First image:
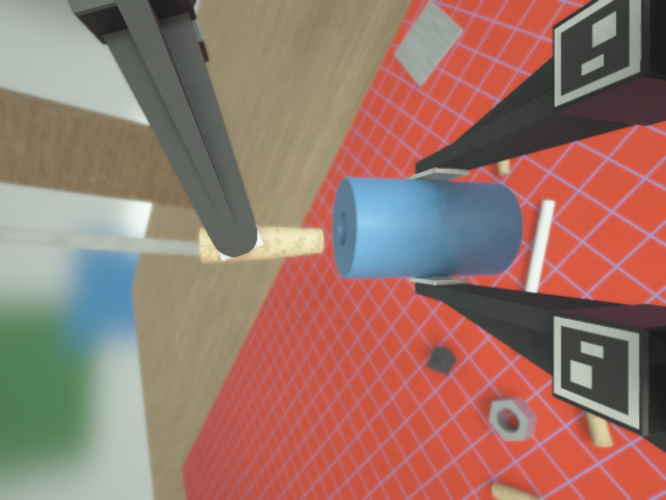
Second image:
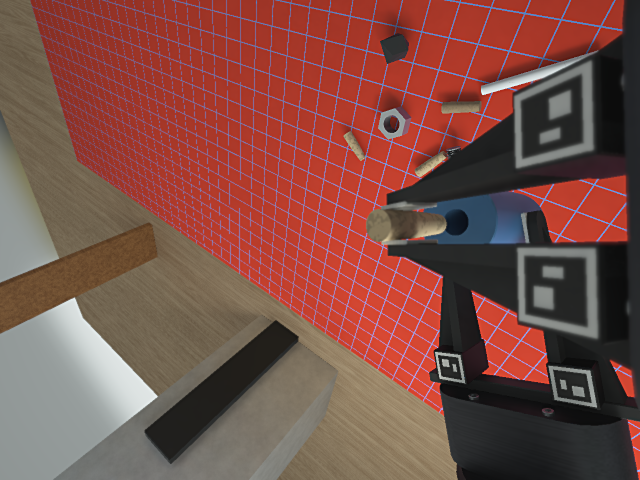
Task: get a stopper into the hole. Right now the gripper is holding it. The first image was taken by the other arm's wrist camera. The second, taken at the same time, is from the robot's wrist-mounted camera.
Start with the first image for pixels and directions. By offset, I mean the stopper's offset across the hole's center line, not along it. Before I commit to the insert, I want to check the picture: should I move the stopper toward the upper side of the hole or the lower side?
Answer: Move it toward the upper side in the picture.
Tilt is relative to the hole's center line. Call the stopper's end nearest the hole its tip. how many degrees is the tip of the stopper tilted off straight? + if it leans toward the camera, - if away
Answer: -2°
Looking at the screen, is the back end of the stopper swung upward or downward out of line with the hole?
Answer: downward
